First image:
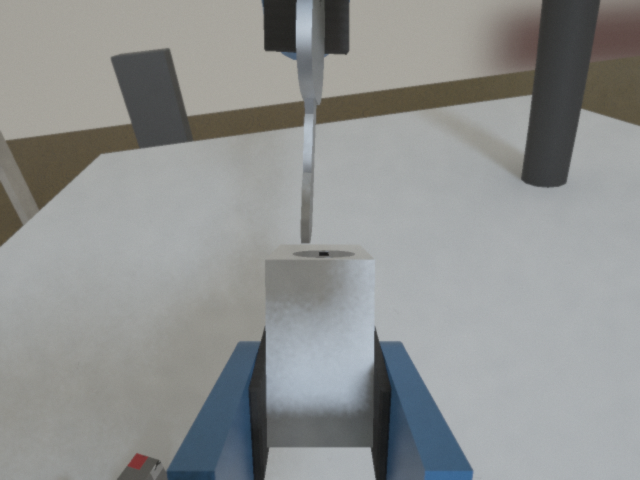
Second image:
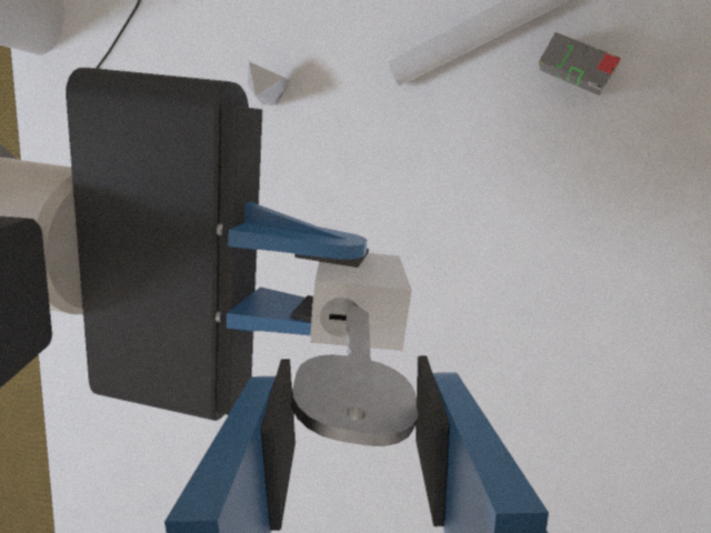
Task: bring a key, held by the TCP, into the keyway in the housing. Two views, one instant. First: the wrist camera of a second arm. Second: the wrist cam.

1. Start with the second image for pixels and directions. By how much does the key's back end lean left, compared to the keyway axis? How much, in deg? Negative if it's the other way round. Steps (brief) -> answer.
Tip at (355, 309)
50 mm back along its center line: (354, 409)
If it were straight, that would be at (359, 402)
The difference has a component of 4.3 px left
At about 4.79 px/mm, that's 4.3 / 4.79 = 0.9 mm
Its back end leans asin(0.9 / 50) = 1° that way, so its tip points right
So: 1
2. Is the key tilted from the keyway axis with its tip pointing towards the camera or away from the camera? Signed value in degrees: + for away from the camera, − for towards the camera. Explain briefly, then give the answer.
If it were straight, the key would be seen about 23° from end-on
It's seen about 25° from end-on
Its back end leans 25 - 23 = 2° away from the camera, so its tip points towards the camera
So: -2
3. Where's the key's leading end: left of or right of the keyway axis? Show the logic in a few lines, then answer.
Tip at (355, 309), keyway at (341, 317)
Gap along the axis ≈ 2.0 mm
Pushed straight in, it lands at (355, 306)
Its miss has a component of 14.6 px right
Scale that way ≈ 3.16 px/mm
Offset = 14.6 / 3.16 = 4.6 mm
So: right
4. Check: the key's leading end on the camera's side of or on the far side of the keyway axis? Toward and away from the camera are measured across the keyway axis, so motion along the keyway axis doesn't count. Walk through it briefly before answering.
The second image: tip at (355, 309), keyway at (341, 317)
The first image: tip at (305, 242), keyway at (323, 253)
Let g be the gap along the axis, d the offset away from the second image's camera, and s the offset to the right in the second image
s ≈ 4.6 mm
In the second image it looks -2.7 mm out along the axis: 0.4 g + 0.91 d - 0.04 s = -2.7
In the first image it looks 2.5 mm out along the axis: 0.99 g + 0.01 d + 0.12 s = 2.5
Solving: g = 2.0 mm, d = -3.6 mm
So: camera's side
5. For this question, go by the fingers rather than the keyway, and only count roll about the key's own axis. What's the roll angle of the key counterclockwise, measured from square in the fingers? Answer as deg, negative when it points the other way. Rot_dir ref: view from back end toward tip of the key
-12
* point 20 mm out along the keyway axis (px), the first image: (323, 160)
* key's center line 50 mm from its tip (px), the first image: (313, 11)
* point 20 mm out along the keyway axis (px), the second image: (339, 346)
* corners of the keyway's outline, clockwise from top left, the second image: (329, 313), (353, 315), (352, 321), (328, 319)
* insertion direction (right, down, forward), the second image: [-0.01, -0.30, 0.95]
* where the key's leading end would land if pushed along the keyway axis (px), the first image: (305, 251)
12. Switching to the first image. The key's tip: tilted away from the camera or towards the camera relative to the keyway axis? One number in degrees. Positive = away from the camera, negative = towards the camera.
1
